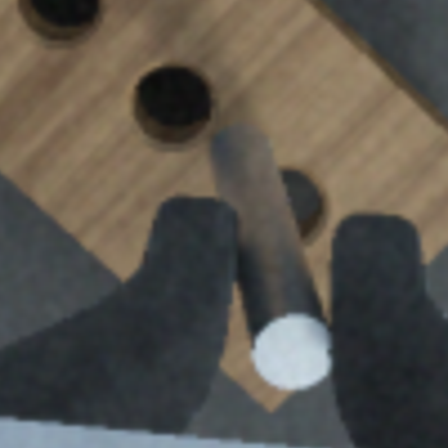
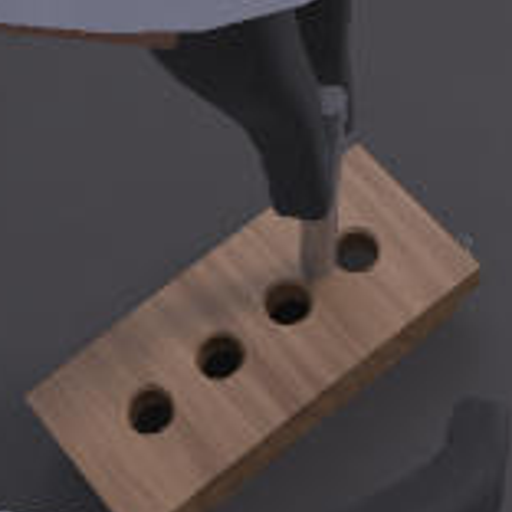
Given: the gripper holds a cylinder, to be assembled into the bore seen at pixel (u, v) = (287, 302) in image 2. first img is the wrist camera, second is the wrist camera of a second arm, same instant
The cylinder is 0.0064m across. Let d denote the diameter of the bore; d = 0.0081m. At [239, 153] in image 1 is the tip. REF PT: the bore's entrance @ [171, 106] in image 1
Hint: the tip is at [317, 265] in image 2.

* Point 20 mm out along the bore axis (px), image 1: [152, 160]
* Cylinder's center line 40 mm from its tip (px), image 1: [288, 332]
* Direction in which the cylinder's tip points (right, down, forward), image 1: [-0.07, -0.39, 0.92]
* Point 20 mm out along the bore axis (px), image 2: [273, 248]
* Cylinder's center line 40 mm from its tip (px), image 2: [324, 114]
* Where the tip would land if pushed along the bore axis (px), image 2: [317, 268]
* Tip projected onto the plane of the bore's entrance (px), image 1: [240, 150]
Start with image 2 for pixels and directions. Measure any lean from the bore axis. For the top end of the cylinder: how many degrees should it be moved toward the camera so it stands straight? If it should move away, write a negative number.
+6°
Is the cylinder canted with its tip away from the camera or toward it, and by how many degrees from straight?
Tip toward the camera, 6°
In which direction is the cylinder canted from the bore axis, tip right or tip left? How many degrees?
Left, 8°
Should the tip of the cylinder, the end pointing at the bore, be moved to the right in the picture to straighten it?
Yes
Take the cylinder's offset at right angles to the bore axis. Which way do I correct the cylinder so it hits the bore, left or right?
left
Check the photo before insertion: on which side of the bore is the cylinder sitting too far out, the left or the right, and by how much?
The right, 6.5 mm
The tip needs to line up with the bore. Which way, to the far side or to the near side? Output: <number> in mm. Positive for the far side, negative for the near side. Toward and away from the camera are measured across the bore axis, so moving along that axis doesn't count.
-5.0
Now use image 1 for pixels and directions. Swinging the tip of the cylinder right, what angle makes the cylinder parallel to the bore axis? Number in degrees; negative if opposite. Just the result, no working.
9
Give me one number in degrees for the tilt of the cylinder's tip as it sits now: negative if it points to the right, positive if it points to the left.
+9°
